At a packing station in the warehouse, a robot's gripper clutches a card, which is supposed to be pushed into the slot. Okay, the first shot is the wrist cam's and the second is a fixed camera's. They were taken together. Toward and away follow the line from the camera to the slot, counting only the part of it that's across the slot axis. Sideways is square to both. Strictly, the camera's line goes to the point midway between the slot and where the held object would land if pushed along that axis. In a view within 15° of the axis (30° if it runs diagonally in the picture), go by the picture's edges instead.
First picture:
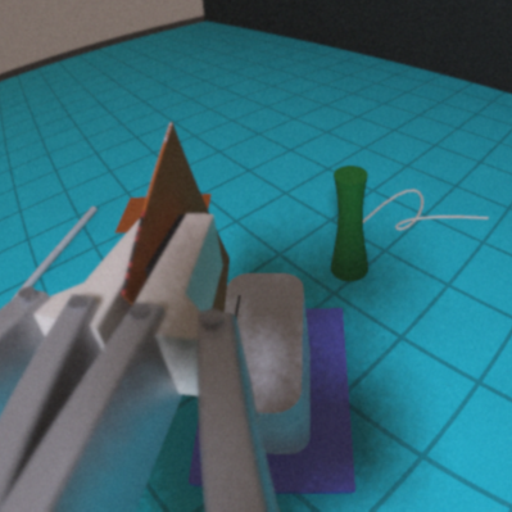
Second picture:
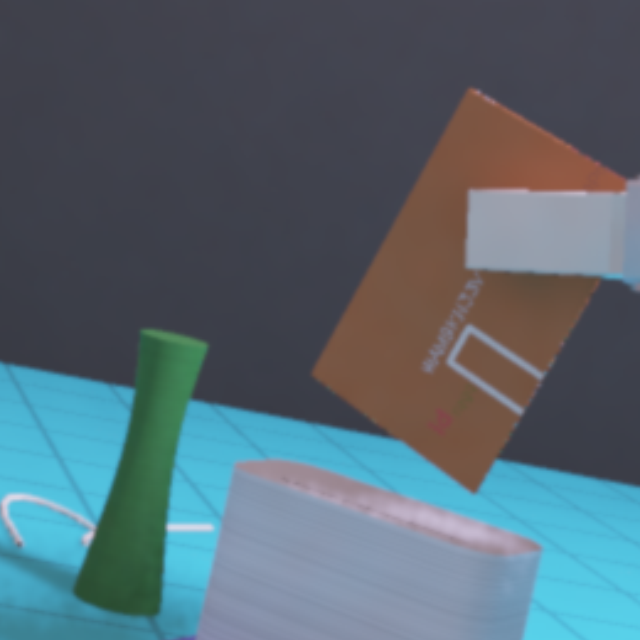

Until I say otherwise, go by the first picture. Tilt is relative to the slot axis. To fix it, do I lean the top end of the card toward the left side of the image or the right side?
Right side
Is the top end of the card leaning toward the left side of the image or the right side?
Left side
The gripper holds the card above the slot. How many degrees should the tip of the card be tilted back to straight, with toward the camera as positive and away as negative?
+16.6°
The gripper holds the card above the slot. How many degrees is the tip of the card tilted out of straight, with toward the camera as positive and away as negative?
-16.6°
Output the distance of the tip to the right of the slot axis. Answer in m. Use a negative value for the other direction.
0.000
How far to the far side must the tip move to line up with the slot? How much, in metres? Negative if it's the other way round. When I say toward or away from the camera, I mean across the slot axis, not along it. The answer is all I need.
0.000
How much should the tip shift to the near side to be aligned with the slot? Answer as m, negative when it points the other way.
0.000
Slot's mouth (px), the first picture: (232, 339)
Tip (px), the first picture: (223, 313)
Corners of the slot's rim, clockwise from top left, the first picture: (237, 296), (240, 296), (226, 389), (222, 389)
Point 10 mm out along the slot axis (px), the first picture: (227, 327)
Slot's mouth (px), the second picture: (373, 510)
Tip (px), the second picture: (390, 433)
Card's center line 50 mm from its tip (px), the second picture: (485, 264)
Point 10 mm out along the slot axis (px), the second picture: (381, 472)
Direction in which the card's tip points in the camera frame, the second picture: [-0.45, 0.88, 0.17]
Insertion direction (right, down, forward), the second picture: [-0.22, 0.98, -0.01]
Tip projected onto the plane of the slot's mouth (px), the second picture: (373, 510)
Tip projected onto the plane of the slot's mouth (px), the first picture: (232, 339)
